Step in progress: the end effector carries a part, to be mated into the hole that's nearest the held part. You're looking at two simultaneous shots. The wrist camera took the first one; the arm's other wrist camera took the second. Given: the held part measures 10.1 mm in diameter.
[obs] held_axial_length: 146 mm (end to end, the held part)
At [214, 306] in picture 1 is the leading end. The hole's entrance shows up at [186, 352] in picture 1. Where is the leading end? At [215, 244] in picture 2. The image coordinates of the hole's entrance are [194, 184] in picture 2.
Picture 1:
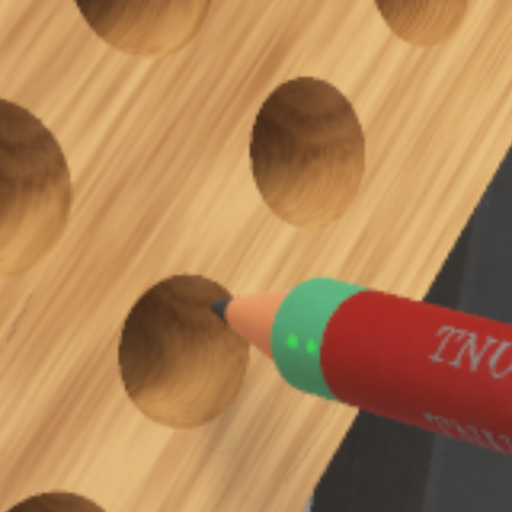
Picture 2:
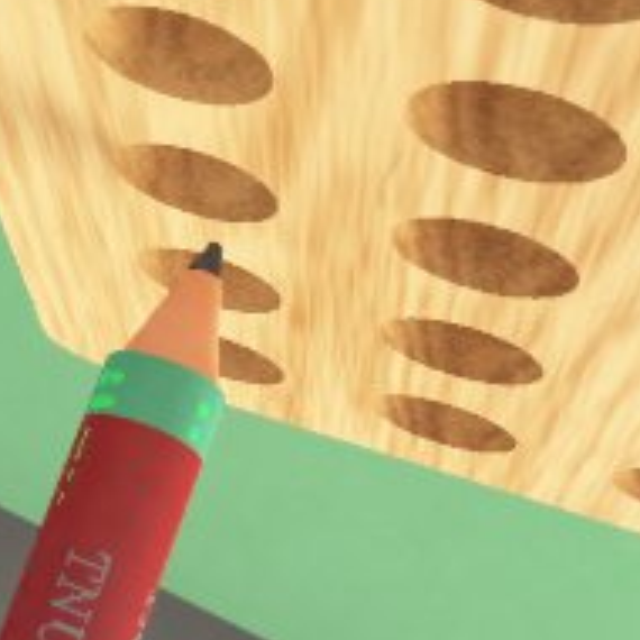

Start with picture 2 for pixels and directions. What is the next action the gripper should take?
Tilt the part's back end 3 deg away from the viewer, pivoting on its leading end. Shift the part 3.3 mm to the left and 3.3 mm toward the viewer. Then push it straight in.
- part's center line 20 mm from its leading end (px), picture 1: [380, 352]
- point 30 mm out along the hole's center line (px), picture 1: [442, 411]
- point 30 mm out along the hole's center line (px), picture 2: [74, 515]
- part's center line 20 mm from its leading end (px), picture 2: [135, 457]
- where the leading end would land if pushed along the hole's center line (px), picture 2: [228, 210]
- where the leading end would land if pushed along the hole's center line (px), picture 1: [188, 300]

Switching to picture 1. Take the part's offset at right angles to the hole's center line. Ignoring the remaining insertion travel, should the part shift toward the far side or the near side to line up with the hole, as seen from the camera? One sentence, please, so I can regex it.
It should shift toward the far side.

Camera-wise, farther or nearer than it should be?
Nearer
